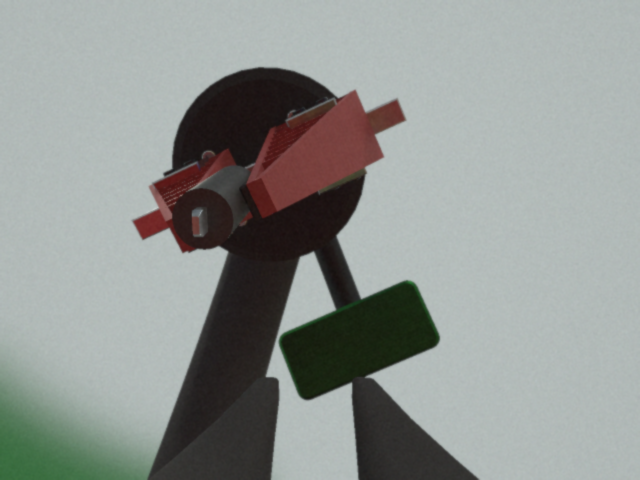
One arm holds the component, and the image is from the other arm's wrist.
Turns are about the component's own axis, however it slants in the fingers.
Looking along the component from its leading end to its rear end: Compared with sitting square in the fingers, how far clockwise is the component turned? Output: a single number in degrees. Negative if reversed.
24

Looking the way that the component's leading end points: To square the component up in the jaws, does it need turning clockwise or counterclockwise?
Clockwise

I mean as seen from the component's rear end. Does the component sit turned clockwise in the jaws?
No

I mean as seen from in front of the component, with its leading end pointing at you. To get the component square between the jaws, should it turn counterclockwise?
Yes
